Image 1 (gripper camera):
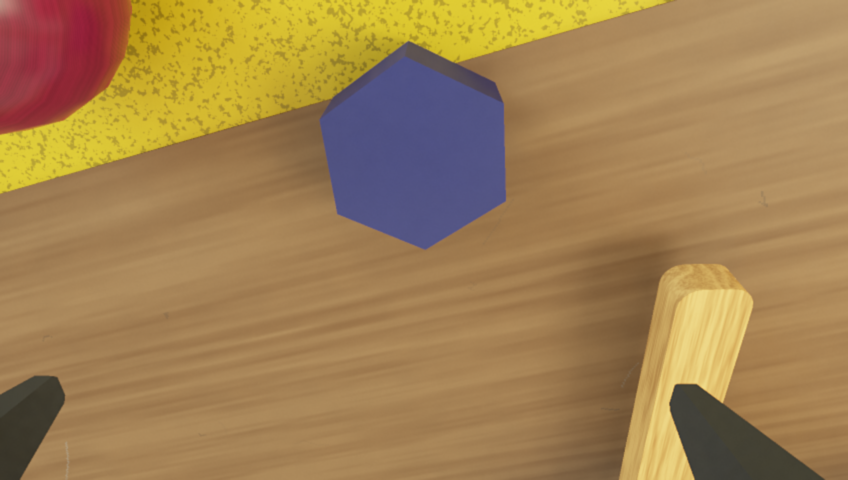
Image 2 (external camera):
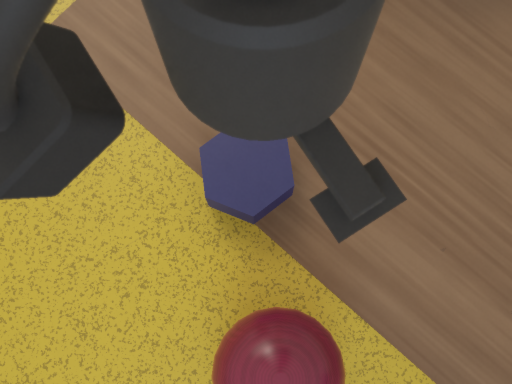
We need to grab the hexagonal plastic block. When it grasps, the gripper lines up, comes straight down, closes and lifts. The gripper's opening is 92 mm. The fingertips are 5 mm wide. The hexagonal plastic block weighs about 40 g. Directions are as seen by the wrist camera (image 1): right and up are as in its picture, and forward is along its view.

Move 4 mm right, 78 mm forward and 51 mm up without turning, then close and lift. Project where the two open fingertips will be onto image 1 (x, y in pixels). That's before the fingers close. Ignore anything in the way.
(249, 141) and (563, 143)

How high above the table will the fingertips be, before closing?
8 mm

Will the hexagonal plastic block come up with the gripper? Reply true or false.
true
